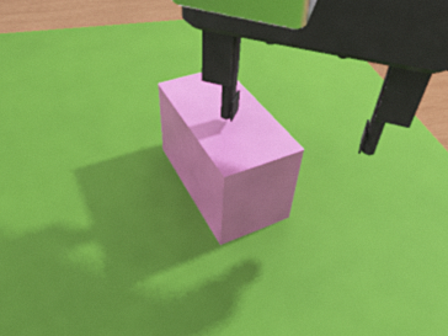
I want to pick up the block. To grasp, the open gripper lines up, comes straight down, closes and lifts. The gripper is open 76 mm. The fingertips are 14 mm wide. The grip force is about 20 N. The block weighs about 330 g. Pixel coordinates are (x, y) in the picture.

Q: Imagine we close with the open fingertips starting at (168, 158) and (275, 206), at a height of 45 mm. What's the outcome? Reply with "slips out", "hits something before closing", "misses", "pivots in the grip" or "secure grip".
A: slips out
